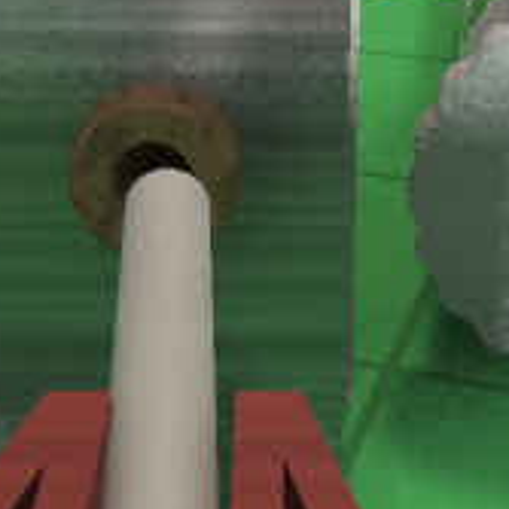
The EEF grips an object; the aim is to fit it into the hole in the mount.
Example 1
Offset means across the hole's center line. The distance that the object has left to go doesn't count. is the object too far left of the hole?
no

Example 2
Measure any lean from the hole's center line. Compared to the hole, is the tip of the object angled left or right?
Left.

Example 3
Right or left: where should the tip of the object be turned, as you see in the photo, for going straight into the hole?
right

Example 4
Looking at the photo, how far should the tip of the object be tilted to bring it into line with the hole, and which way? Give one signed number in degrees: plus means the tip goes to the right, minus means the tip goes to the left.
4°

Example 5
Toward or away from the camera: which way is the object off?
Toward the camera

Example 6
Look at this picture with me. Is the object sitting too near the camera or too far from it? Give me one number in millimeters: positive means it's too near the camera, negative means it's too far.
+2 mm
